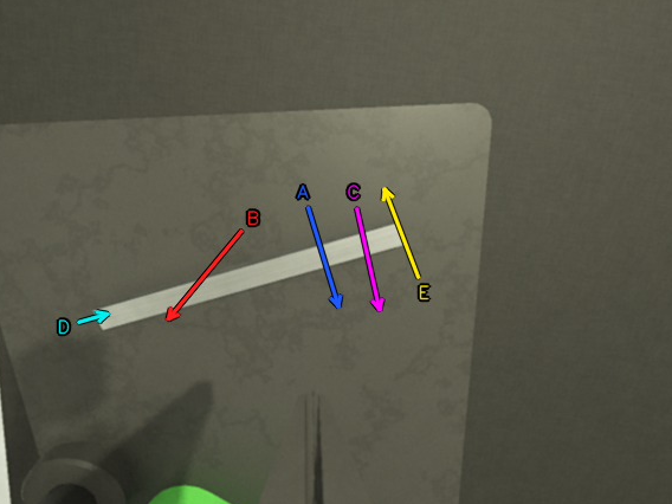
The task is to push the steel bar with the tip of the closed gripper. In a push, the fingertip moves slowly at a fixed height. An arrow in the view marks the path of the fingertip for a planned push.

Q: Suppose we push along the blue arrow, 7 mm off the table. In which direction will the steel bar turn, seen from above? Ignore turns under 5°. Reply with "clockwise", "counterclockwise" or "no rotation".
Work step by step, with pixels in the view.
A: The push goes from (308, 207) to (338, 306).
In the view, it goes mostly down.
The center of mass is at (246, 275).
The push's line passes right of the center of mass.
Pushing down, right of the center of mass, turns it clockwise.
Answer: clockwise
